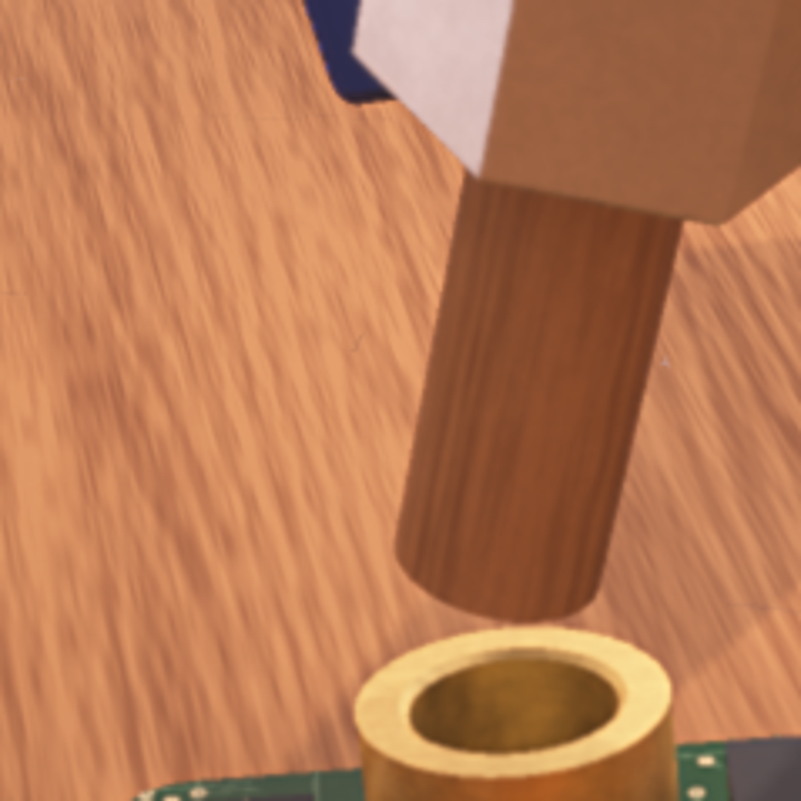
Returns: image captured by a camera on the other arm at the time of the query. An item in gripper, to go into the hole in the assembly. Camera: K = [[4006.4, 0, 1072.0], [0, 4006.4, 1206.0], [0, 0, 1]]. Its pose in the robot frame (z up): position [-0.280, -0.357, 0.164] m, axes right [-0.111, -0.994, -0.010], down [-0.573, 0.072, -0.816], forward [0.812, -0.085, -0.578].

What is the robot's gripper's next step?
Swing the item's tail end 15° left and 8° farther from the camera, pivoting on its tip. Then slide it straight in.
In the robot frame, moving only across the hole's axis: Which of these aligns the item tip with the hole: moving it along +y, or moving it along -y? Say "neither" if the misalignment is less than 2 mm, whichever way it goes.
neither
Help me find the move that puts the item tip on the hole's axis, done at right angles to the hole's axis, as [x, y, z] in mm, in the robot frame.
[0.0, -0.1, 0.0]
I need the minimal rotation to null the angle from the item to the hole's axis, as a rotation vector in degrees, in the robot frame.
[-15, 7, 0]
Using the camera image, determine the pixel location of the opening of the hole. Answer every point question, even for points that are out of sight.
(513, 699)
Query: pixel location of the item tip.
(497, 562)
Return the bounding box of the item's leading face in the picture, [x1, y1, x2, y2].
[394, 504, 599, 622]
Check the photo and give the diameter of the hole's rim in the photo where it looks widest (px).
211 px
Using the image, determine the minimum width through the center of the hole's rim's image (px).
99 px
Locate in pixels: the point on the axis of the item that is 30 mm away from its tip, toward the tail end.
(584, 150)
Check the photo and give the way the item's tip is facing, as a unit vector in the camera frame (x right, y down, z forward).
[-0.27, 0.73, 0.62]
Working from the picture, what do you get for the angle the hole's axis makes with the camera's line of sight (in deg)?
62°
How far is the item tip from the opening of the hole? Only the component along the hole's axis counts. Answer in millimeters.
10.1 mm
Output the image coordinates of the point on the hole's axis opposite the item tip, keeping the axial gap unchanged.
(499, 562)
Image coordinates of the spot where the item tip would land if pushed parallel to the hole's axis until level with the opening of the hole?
(511, 700)
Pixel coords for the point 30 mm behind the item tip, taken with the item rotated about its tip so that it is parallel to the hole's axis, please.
(452, 116)
